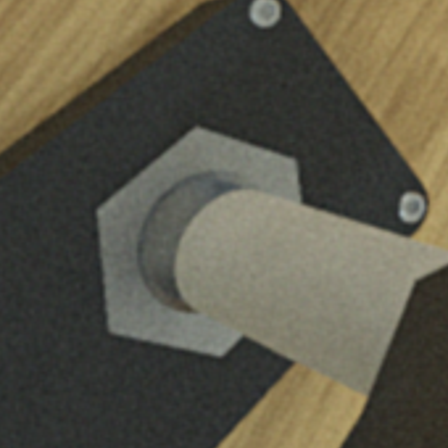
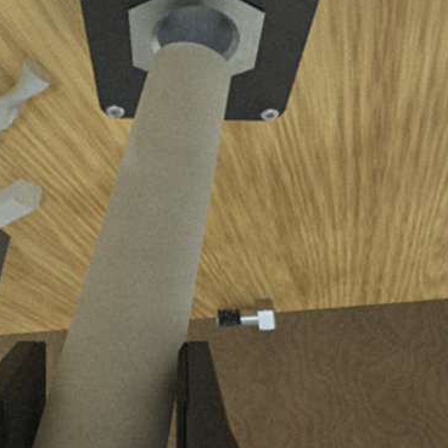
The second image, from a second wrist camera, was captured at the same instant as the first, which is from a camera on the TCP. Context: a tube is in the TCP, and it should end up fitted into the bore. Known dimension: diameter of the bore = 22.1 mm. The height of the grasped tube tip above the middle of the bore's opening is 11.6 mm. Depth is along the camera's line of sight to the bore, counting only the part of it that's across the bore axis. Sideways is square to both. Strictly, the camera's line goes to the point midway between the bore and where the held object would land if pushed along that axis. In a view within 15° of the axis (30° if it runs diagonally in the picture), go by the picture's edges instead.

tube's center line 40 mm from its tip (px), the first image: (365, 304)
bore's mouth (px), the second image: (195, 41)
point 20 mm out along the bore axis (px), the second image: (196, 93)

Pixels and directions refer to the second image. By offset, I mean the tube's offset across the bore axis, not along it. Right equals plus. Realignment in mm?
1 mm

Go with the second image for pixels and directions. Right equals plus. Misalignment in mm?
-1 mm

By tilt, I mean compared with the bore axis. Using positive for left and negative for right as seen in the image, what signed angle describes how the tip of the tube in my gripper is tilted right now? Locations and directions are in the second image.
-11°

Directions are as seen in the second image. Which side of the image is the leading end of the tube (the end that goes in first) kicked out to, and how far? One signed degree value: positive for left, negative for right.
-11°
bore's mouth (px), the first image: (208, 240)

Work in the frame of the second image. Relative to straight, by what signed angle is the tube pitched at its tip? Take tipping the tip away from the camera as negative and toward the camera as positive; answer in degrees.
+3°
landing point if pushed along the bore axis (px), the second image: (190, 41)
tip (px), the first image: (234, 252)
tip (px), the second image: (191, 70)
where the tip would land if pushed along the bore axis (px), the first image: (213, 245)
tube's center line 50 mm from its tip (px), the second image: (148, 250)
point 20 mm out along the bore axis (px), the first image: (246, 253)

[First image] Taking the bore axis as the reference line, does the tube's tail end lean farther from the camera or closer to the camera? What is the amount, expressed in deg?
farther, 11°

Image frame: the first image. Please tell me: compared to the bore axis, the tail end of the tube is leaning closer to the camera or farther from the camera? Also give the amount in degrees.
farther, 11°
